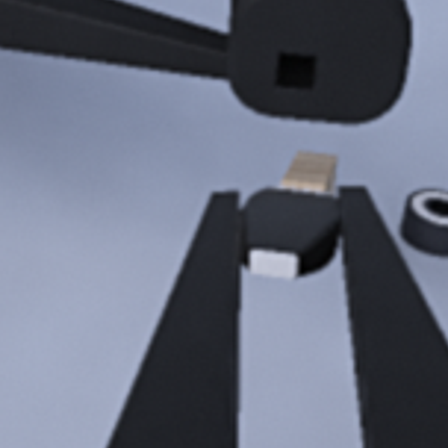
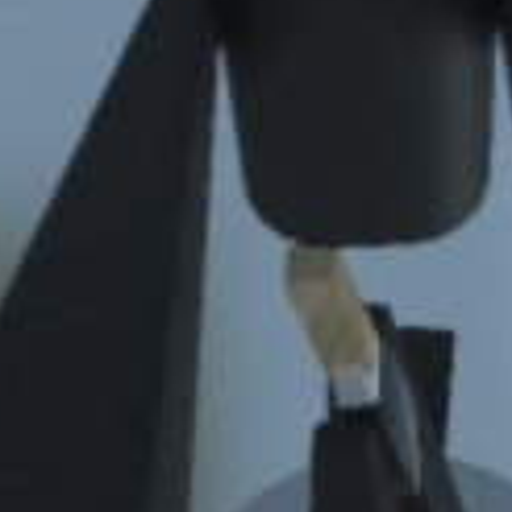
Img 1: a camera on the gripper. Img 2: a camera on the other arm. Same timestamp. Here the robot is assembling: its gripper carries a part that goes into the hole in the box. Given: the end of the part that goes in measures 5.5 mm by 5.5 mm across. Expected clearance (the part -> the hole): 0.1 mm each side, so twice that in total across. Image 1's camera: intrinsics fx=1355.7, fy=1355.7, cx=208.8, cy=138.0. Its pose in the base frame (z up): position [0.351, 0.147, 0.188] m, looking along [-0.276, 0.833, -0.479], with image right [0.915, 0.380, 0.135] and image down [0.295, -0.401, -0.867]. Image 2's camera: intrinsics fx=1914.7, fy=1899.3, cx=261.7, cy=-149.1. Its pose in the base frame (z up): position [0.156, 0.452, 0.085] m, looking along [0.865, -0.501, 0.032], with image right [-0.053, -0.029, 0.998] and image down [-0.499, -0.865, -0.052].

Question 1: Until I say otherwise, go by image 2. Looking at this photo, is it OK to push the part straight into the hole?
No. Tilt the part's rear end 11.9 deg to the left and 10.4 deg further from the camera, pivoting on its leading end. Twist it 2.3 deg clockwise, as seen from its rear end. Move the part 3 mm to the right and 3 mm nearer to the camera. Then guide it straight in.
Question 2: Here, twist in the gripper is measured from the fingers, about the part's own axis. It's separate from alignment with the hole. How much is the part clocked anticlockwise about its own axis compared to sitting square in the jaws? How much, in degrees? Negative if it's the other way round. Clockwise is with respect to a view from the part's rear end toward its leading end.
-7.8
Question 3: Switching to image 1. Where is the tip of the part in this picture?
[316, 171]
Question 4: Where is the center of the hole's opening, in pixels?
[296, 72]
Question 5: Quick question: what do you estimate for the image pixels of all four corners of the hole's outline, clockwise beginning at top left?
[280, 53], [317, 57], [312, 91], [275, 87]
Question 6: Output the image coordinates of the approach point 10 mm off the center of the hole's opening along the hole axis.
[297, 98]
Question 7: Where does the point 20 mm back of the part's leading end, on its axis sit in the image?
[299, 207]
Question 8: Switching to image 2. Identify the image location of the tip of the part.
[309, 262]
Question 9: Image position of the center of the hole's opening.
[333, 155]
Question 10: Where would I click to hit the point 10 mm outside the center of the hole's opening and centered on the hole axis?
[337, 205]
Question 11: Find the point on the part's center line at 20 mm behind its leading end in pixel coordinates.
[355, 364]
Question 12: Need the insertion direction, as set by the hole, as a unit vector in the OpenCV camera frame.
[-0.07, -0.64, -0.77]
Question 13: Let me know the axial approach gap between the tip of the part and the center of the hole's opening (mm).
27
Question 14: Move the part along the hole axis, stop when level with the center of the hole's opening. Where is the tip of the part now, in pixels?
[295, 133]
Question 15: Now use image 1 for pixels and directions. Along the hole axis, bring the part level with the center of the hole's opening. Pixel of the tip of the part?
[310, 95]
